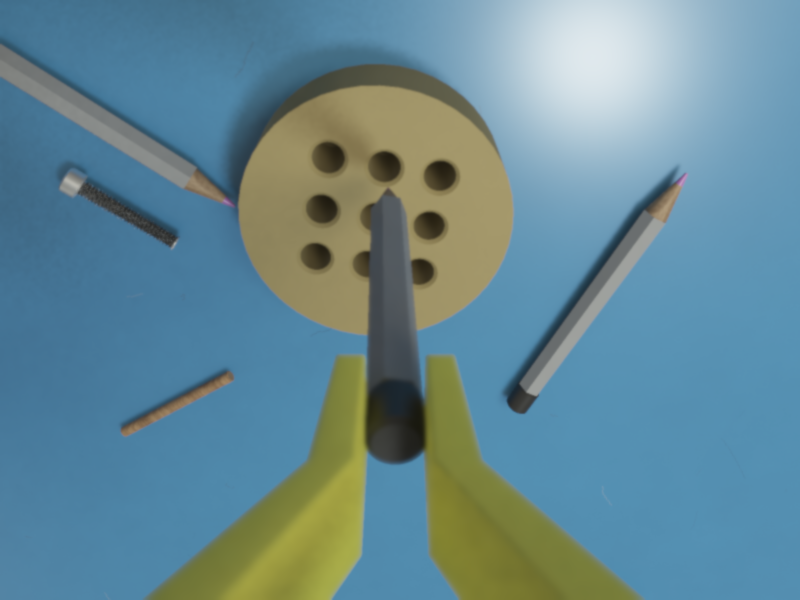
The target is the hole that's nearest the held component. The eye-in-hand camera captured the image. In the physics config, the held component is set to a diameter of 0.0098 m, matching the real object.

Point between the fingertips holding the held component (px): [395, 402]
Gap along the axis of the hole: 0.0112 m
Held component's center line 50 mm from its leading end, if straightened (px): [386, 273]
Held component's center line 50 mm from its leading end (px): [390, 262]
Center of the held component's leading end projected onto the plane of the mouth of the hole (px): [388, 174]
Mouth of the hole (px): [384, 168]

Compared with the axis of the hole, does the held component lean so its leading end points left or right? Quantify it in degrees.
Left, 1°

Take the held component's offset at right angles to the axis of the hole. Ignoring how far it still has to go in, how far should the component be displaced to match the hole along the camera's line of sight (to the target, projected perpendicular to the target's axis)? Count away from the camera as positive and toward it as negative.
-2.0 mm
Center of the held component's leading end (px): [388, 189]

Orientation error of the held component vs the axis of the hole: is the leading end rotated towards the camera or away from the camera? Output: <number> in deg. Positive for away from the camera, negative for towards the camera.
3

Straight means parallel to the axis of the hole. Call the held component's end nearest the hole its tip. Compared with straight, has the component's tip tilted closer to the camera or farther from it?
Farther from the camera.
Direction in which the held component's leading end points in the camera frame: [-0.02, -0.48, 0.88]
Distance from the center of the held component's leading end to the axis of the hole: 0.0024 m
